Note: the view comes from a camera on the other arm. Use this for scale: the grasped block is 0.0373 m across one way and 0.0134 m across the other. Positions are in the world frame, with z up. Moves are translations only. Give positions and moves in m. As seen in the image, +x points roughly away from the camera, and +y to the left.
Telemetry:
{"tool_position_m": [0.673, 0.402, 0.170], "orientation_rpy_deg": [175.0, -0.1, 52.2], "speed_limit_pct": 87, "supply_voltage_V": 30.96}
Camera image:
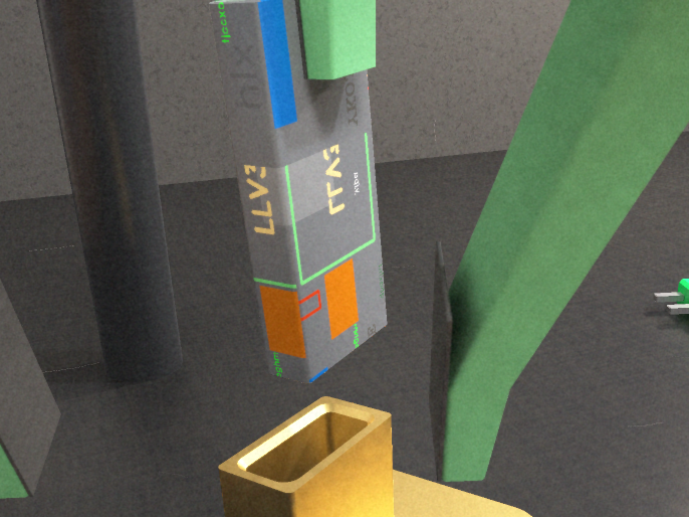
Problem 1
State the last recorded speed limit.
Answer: 87%
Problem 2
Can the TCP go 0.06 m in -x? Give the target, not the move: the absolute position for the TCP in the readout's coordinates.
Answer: [0.613, 0.402, 0.170]
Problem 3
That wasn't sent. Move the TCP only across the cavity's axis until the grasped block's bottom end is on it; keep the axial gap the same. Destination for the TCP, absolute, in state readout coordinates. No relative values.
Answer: [0.678, 0.410, 0.170]
